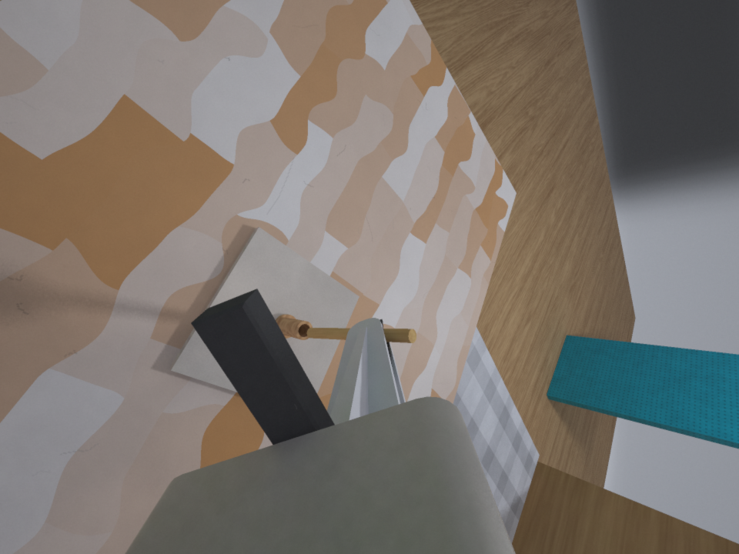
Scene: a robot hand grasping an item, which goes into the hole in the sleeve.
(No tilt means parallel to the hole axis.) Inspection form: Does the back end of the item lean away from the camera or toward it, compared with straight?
The back end leans 5° away from the camera.
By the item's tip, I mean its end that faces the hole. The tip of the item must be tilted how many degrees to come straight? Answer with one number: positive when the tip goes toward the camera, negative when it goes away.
-5°
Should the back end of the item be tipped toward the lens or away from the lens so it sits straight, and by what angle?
Toward the lens, 5°
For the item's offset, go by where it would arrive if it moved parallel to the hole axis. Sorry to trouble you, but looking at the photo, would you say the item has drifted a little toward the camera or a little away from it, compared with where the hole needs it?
away
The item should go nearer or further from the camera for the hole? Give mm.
Nearer, 1.4 mm.
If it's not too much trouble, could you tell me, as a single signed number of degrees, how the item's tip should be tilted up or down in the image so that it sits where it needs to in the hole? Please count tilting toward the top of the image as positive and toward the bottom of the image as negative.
+7°
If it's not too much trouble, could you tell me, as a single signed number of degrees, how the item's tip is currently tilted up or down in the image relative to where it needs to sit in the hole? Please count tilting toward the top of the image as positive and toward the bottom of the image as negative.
-7°
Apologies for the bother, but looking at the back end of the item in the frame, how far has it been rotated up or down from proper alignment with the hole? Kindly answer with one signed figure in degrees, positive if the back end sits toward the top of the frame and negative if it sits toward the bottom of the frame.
+7°
